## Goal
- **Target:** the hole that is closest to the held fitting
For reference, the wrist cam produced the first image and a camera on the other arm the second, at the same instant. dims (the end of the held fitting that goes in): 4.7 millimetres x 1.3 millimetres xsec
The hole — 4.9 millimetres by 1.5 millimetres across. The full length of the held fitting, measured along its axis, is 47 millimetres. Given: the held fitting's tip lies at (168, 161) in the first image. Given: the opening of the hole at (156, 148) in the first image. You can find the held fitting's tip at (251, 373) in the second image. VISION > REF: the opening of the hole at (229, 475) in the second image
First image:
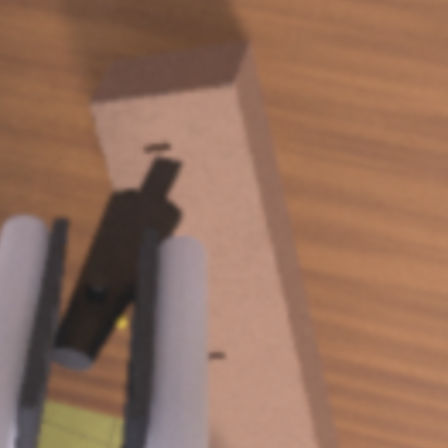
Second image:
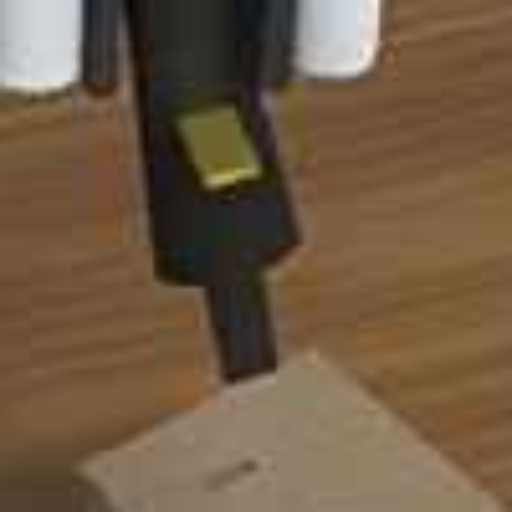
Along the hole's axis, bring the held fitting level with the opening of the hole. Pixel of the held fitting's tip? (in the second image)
(261, 444)

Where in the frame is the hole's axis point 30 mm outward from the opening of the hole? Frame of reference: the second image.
(183, 178)

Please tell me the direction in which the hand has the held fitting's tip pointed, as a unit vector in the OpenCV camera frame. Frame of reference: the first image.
[0.33, -0.54, 0.77]

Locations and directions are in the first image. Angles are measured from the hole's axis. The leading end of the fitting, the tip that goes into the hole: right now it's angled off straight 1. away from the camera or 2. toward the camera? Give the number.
2

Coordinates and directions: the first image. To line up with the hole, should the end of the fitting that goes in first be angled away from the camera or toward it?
away

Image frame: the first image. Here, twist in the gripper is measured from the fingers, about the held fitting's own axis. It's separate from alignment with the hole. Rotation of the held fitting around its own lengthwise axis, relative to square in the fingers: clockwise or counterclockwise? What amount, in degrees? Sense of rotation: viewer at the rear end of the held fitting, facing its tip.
Can't tell exactly from this view: somewhere between 22° clockwise and 9° counterclockwise. I'd look again from closer, or from another side.

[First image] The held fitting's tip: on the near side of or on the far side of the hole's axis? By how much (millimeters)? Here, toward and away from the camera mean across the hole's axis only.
near side, 3.5 mm

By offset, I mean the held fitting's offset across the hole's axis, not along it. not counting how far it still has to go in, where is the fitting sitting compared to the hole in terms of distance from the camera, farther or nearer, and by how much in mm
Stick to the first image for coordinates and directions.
nearer, 3.5 mm

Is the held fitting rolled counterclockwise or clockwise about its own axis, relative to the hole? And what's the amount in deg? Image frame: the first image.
Unclear from this view: somewhere between 38° clockwise and 8° clockwise. I'd look again from closer, or from another side.

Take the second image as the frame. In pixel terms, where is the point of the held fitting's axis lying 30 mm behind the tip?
(193, 78)

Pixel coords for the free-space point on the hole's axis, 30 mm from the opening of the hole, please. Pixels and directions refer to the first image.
(111, 246)

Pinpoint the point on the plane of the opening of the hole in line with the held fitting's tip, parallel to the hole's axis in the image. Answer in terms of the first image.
(179, 137)

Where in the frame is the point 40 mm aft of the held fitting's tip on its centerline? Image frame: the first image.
(88, 322)

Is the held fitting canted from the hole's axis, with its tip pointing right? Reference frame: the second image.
yes

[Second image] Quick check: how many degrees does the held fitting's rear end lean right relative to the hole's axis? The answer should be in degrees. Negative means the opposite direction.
-2
